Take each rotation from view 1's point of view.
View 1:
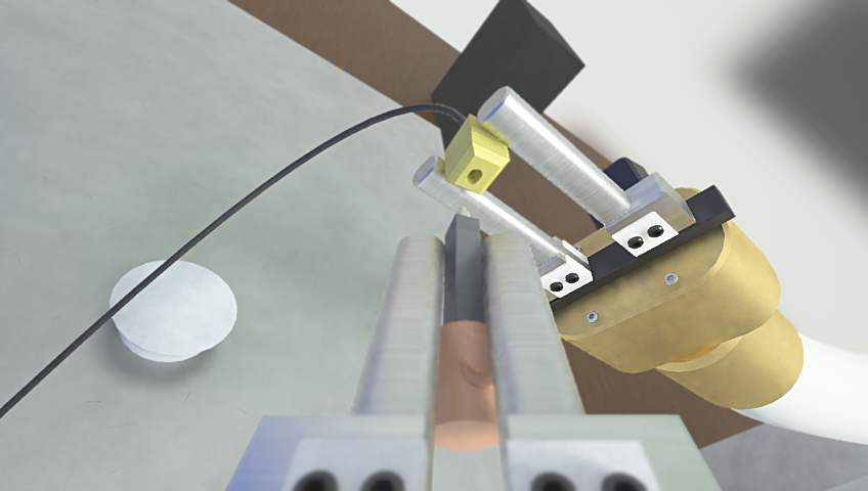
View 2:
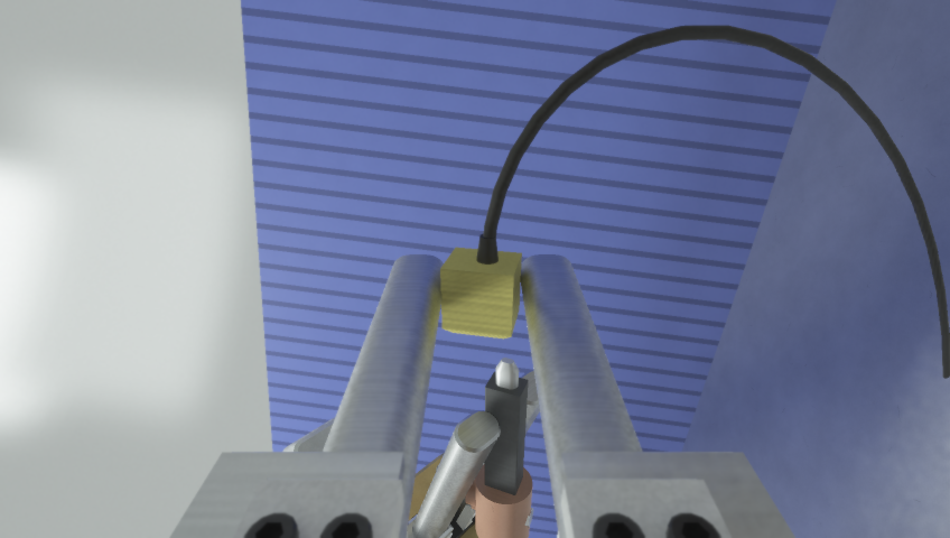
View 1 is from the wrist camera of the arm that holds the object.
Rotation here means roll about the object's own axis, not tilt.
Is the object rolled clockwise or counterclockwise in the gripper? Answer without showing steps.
clockwise

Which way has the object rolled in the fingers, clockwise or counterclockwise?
clockwise
